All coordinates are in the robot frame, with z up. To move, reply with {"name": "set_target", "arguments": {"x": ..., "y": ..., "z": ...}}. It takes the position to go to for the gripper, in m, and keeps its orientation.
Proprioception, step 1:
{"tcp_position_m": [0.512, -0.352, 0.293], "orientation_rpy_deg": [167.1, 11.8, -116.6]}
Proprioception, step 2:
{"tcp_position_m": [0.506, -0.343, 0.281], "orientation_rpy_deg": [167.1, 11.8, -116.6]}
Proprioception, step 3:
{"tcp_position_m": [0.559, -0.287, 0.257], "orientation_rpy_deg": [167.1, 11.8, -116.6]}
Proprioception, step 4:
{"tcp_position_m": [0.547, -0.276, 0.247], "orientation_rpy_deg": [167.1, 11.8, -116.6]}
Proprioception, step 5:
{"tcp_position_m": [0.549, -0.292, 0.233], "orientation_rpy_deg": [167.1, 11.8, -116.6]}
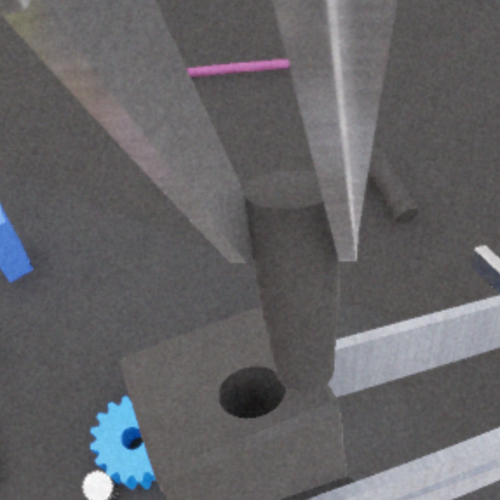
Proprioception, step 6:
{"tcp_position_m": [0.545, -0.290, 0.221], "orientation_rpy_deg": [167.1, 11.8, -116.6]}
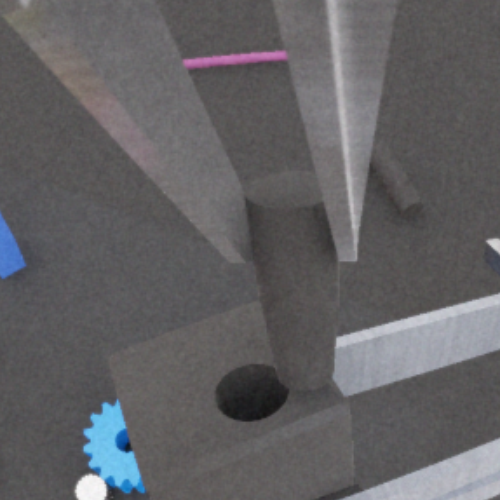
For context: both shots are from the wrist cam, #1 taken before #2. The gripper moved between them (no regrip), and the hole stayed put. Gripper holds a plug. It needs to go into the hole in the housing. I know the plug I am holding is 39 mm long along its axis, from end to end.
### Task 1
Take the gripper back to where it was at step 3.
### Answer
{"name": "set_target", "arguments": {"x": 0.559, "y": -0.287, "z": 0.257}}
